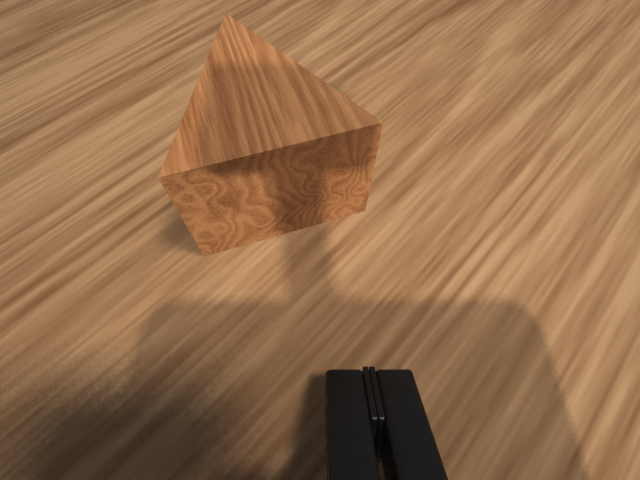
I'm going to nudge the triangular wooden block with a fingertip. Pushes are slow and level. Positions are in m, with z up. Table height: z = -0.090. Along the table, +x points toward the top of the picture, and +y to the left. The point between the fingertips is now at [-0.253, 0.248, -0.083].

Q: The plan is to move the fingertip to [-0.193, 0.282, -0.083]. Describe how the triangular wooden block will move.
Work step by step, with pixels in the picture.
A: The push goes from [367, 387] to [255, 198].
In the picture, it goes mostly up.
The center of mass is at [265, 148]. Projected to the push's height, it's at [270, 175].
The push's line passes left of the center of mass.
Pushing up, left of the center of mass, turns it clockwise.
Answer: It slides, and turns clockwise by about 25° (seen from above).

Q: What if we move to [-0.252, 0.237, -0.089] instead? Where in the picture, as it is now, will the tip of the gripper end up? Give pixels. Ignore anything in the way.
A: [405, 388]

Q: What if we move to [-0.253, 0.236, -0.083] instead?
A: [414, 387]

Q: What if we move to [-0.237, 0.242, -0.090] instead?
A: [381, 333]
